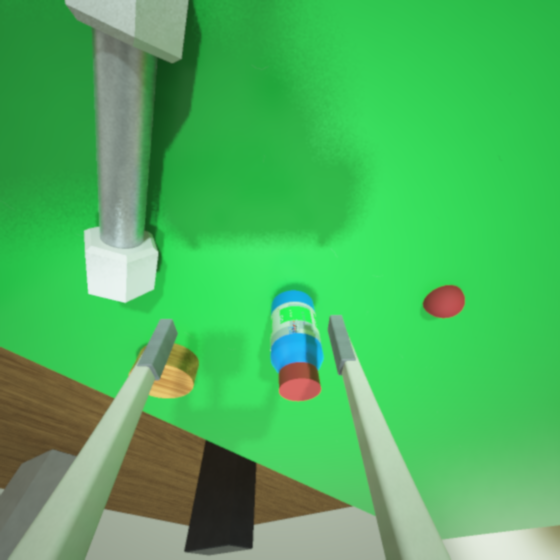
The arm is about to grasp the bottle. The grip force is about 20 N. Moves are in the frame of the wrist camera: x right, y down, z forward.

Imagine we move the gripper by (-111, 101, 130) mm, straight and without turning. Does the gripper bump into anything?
Yes

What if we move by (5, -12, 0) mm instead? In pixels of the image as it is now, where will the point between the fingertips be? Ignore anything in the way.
(261, 302)

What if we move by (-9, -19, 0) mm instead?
(235, 289)
